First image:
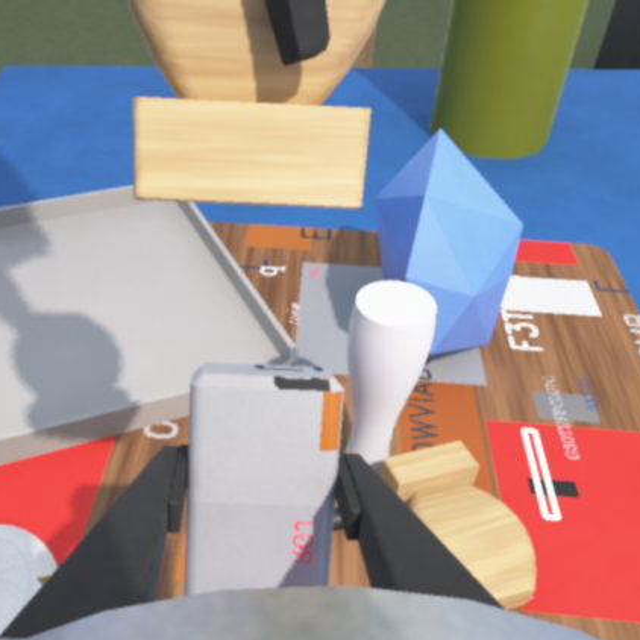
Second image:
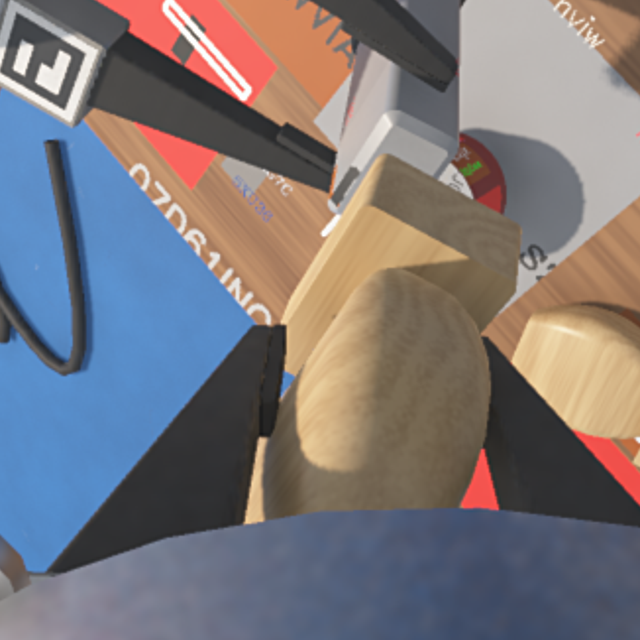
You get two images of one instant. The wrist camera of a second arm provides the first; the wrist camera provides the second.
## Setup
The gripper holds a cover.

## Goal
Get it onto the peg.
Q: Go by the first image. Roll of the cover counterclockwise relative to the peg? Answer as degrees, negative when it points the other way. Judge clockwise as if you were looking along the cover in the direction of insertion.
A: 1.8
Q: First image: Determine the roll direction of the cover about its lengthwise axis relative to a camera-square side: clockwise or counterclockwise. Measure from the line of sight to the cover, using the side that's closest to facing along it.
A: counterclockwise
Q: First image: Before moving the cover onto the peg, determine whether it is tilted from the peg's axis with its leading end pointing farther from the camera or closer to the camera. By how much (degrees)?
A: 6.9 degrees farther
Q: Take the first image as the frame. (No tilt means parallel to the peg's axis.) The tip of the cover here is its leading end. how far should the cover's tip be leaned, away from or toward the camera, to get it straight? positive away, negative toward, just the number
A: -6.9°
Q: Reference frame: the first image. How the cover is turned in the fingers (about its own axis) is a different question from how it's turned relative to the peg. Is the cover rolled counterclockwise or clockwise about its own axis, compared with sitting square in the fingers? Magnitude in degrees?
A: 23.3 degrees clockwise
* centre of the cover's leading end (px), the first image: x=244, y=199
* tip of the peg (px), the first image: x=266, y=370
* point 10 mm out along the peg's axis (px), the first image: x=270, y=298
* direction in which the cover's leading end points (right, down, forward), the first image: [-0.04, 0.94, 0.34]
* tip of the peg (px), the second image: x=390, y=182
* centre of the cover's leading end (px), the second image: x=398, y=267
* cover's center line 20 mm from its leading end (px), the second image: x=369, y=377
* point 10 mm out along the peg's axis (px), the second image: x=386, y=224
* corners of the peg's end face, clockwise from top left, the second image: x=393, y=123, x=449, y=152, x=388, y=236, x=335, y=211
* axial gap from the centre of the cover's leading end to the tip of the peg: 2.28 cm
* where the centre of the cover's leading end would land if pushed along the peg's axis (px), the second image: x=407, y=164
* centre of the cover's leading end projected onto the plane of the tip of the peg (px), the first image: x=237, y=368
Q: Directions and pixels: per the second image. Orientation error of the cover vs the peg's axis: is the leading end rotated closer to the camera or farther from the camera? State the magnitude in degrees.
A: 3.1 degrees farther
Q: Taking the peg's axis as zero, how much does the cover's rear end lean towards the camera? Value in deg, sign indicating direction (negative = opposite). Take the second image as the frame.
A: 3.1
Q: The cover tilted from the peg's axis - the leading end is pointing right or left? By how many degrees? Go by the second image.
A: 6.2 degrees right
